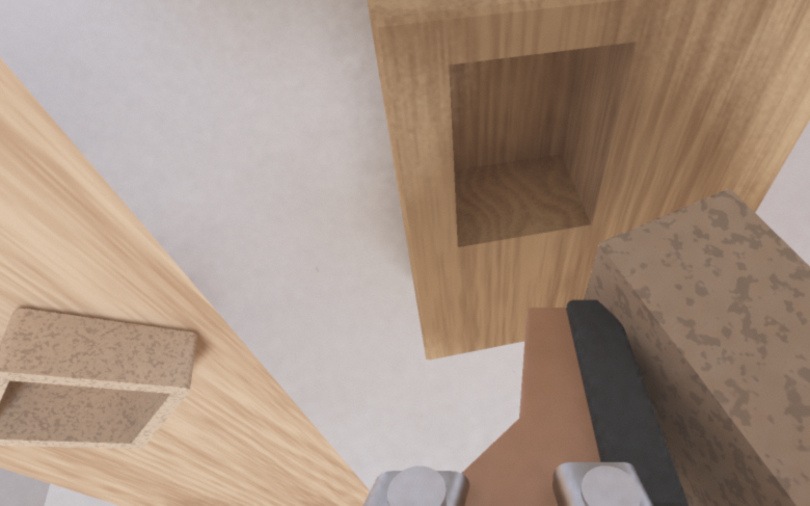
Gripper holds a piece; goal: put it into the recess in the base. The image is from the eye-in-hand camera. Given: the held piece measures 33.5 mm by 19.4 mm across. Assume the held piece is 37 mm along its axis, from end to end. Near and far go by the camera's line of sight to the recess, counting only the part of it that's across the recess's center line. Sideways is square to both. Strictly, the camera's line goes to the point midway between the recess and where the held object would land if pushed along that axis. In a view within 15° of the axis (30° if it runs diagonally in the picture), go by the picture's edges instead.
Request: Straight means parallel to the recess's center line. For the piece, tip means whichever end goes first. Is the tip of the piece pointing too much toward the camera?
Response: Yes
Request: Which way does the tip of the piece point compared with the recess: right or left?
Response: Left
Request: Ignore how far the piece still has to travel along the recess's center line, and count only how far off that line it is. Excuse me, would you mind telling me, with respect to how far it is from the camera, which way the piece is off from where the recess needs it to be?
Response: Too far from the camera
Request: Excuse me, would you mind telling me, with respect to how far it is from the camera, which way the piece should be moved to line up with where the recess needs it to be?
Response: Nearer the camera
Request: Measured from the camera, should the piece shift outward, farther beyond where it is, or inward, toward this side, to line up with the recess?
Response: Inward
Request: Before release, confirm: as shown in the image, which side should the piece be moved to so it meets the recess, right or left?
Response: Left
